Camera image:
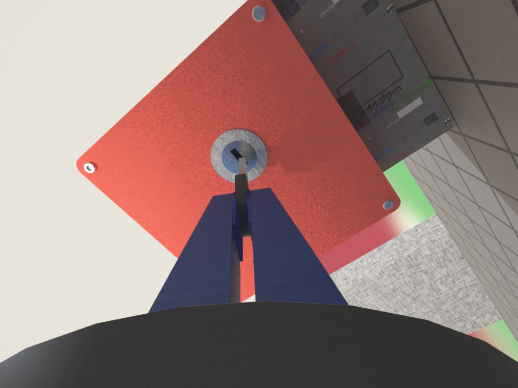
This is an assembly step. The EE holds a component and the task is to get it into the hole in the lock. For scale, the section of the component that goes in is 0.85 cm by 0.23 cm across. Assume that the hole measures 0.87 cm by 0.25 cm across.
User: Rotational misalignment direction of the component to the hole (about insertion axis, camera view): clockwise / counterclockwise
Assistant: clockwise
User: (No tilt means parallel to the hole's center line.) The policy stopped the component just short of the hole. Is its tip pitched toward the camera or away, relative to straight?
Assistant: Its tip is pitched toward the camera.
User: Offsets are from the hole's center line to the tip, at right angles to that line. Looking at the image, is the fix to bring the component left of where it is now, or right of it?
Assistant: The fix is to bring it left.
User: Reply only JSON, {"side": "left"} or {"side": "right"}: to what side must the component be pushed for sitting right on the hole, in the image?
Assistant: {"side": "left"}
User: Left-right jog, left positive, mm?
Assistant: 2.0 mm
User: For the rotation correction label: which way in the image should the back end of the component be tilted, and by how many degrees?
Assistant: Left, 2°
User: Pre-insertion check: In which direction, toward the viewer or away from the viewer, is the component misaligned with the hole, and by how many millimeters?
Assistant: Away from the viewer, 2.2 mm
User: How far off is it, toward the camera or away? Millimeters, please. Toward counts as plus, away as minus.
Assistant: -2.2 mm
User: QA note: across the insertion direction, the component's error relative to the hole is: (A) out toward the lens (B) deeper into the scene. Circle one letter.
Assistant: B
